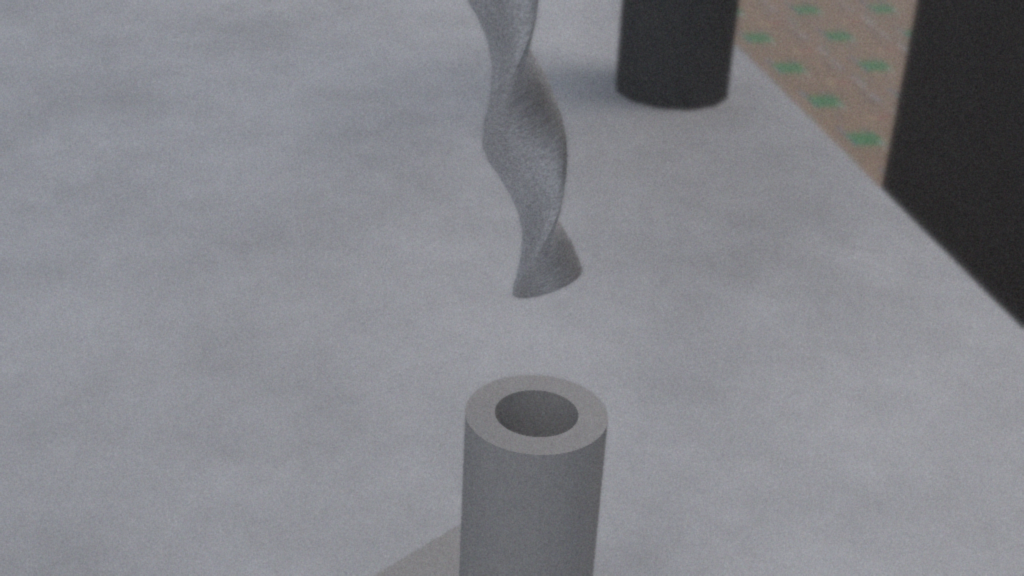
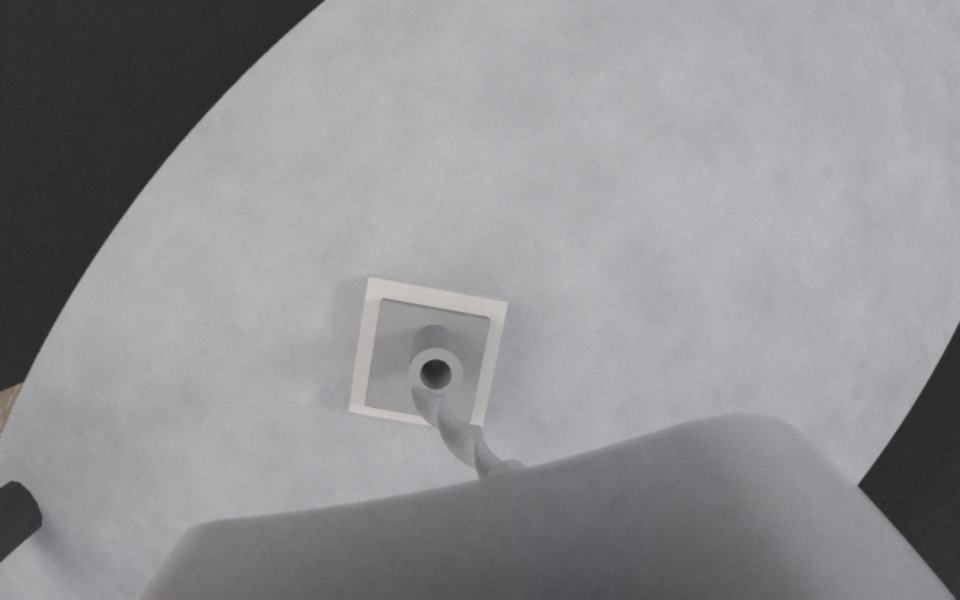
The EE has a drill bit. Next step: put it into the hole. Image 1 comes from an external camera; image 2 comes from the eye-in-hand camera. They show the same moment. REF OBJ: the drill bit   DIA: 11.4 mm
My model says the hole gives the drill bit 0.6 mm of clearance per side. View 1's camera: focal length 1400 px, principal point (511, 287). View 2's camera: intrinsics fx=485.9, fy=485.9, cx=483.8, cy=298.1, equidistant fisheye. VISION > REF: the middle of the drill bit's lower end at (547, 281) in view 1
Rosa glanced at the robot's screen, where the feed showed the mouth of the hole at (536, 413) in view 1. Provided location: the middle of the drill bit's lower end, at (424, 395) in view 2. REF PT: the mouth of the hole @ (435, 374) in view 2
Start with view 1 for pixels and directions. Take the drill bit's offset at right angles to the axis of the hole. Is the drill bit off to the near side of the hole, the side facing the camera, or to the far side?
far
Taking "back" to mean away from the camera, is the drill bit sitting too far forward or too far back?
too far back
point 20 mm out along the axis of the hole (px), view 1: (544, 296)
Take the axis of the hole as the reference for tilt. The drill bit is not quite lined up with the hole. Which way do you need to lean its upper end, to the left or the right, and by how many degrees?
To the right, 10°
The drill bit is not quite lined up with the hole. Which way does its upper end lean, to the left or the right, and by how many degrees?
To the left, 10°
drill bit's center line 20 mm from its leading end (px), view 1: (529, 173)
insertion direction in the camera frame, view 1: [-0.05, 0.88, 0.48]
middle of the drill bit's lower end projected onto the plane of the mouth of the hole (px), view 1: (539, 395)
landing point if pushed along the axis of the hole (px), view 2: (424, 380)
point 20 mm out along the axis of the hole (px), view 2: (436, 389)
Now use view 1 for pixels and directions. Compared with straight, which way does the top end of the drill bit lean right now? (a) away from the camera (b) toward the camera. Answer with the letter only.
b
